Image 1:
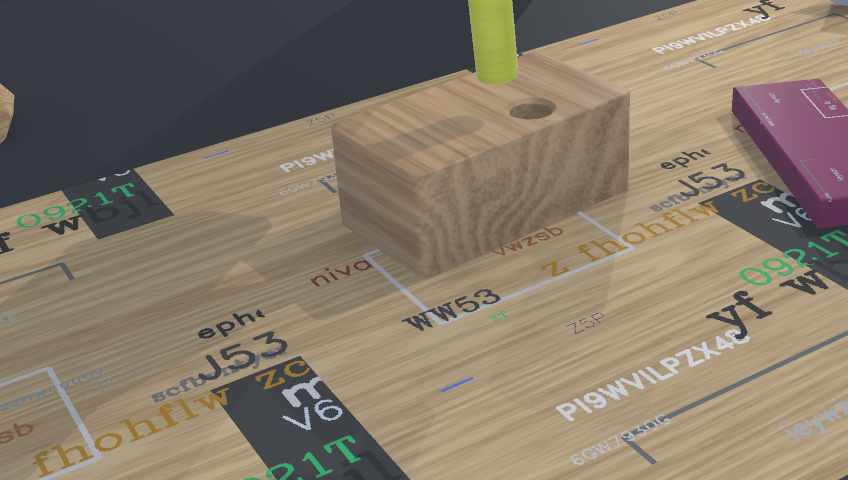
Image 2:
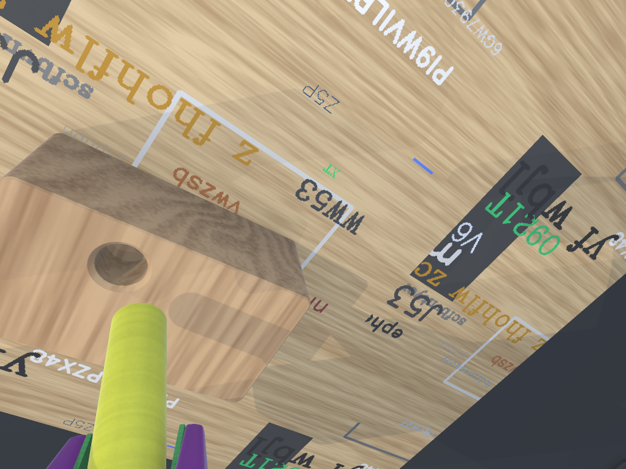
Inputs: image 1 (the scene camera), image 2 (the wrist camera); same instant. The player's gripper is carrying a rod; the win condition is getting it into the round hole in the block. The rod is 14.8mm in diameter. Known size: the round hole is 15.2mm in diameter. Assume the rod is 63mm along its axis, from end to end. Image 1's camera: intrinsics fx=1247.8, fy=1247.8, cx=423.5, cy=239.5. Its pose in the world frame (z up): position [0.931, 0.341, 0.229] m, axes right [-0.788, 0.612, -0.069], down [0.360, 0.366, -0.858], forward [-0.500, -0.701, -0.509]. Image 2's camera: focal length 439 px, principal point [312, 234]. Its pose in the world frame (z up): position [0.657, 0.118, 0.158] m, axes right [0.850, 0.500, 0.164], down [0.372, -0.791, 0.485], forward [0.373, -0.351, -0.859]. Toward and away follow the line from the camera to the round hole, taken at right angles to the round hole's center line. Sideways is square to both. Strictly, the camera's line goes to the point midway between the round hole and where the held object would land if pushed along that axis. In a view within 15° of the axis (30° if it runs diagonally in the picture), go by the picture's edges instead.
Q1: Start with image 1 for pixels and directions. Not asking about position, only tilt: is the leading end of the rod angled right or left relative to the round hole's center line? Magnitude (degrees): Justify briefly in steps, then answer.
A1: Leading end at [497, 74]
20 mm back along its center line: [492, 22]
If it were straight, that would be at [495, 19]
The difference has a component of 2.9 px left
At about 2.93 px/mm, that's 2.9 / 2.93 = 1.0 mm
Its tail end leans asin(1.0 / 20) = 3° that way, so its leading end points right
So: 3 deg right
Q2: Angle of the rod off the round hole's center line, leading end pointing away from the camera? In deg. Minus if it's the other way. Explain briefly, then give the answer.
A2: If it were straight, the rod would be seen about 67° from end-on
It's seen about 61° from end-on
Its tail end leans 67 - 61 = 6° closer to the camera, so its leading end points farther from the camera
So: 6
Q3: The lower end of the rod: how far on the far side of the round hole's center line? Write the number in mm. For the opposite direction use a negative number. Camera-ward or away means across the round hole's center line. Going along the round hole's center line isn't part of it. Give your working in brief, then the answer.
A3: Image 1: leading end at [497, 74], round hole at [530, 108]
Image 2: leading end at [139, 323], round hole at [120, 268]
Let g be the gap along the axis, d the offset away from image 1's camera, and s the offset to the right in image 1
s ≈ -11.3 mm
In image 1 it looks 12.4 mm out along the axis: 0.91 g + 0.42 d + 0.01 s = 12.4
In image 2 it looks 10.1 mm across the axis (right is positive): -0.68 d - 0.73 s = 10.1
Solving: g = 15.0 mm, d = -2.7 mm
So: -2.7
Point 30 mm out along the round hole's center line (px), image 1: [528, 29]
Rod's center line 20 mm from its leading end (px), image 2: [135, 376]
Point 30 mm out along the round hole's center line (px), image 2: [93, 336]
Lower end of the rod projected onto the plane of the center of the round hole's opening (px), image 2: [147, 292]
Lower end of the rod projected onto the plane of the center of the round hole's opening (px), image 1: [499, 112]
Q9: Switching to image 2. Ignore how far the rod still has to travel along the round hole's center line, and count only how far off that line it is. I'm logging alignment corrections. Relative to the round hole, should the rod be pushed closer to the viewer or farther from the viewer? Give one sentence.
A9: It should be pushed closer to the viewer.
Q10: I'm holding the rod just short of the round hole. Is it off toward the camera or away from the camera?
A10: It's off away from the camera.
